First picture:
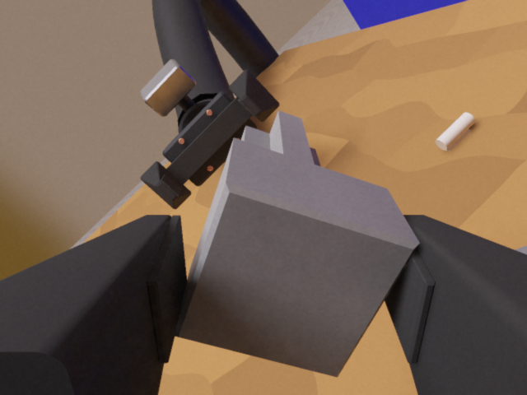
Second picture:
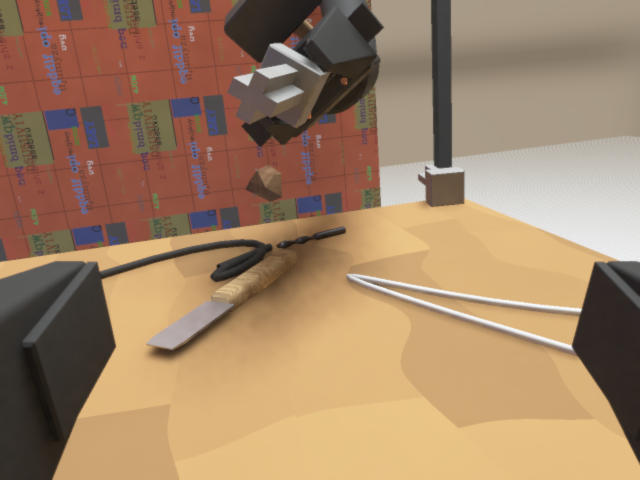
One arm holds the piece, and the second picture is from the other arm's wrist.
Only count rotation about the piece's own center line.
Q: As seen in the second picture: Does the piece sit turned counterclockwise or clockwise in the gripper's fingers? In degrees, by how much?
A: counterclockwise, 19 degrees
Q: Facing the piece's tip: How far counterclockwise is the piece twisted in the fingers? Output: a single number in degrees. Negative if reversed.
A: 19
